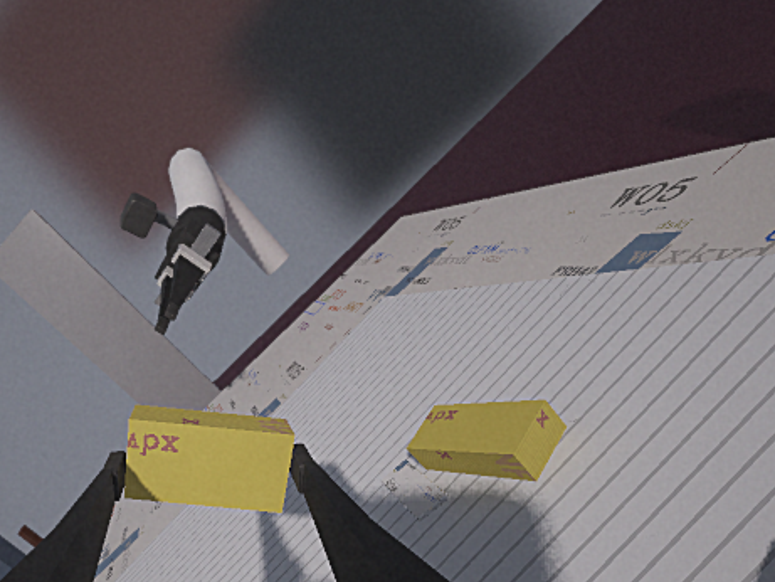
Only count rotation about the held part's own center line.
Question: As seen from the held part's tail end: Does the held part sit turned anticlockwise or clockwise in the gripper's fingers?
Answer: Clockwise

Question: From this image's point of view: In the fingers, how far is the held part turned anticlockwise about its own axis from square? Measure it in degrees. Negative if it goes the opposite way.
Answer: -8
